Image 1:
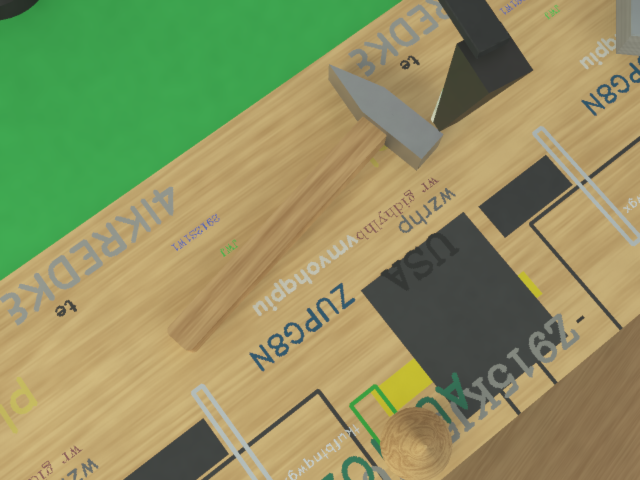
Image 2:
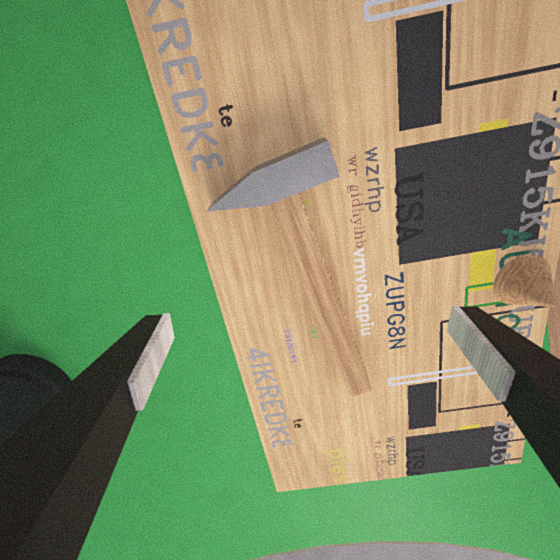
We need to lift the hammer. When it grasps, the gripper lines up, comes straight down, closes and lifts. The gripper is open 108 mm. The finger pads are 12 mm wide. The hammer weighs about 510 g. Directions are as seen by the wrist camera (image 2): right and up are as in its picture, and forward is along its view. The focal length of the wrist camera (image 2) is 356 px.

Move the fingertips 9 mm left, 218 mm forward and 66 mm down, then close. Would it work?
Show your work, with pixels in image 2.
Open fingertips: [228, 363] and [336, 360]
Their height above the table: 14 mm
Way in: a finger hits the hammer at [339, 369].
Answer: No
